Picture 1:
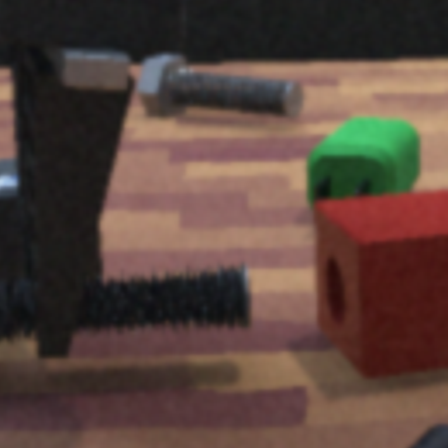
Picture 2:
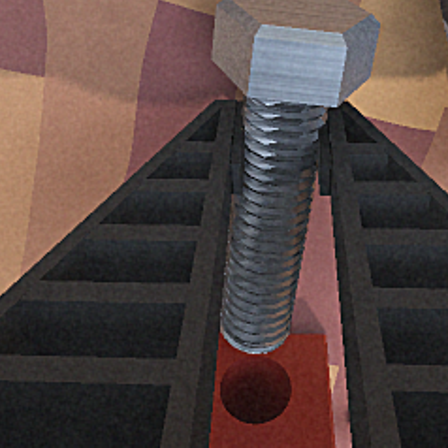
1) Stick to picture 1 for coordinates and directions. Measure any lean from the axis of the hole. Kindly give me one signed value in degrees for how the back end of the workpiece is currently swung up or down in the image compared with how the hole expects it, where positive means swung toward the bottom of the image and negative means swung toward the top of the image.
-2°
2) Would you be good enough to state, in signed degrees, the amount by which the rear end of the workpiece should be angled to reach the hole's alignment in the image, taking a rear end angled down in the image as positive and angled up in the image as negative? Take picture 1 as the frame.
+2°
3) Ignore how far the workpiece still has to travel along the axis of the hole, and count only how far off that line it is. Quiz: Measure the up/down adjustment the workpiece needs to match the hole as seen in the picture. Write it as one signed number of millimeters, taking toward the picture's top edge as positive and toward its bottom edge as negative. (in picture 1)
-1 mm
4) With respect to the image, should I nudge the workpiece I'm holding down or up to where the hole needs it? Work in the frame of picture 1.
down
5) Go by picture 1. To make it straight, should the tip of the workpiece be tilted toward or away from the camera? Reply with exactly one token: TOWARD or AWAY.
AWAY
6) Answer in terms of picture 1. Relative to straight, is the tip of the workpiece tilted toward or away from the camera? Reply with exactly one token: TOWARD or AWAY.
TOWARD
